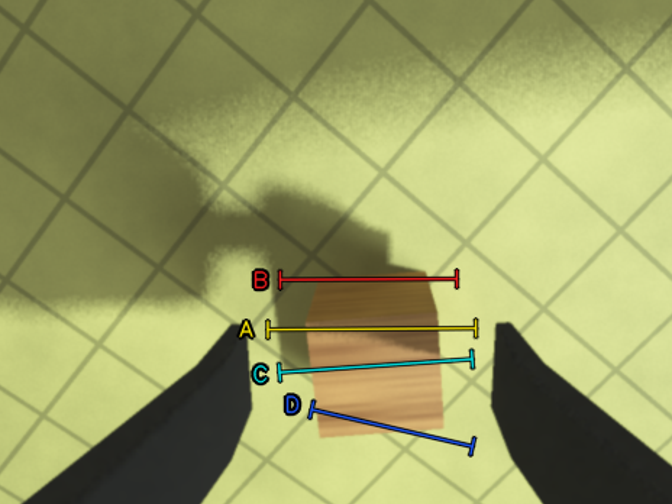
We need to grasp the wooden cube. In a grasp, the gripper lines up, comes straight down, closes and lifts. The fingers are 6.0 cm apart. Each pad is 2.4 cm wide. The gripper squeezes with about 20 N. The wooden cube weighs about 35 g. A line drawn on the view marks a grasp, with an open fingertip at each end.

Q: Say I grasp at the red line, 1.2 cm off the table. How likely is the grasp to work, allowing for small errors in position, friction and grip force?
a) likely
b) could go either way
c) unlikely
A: a
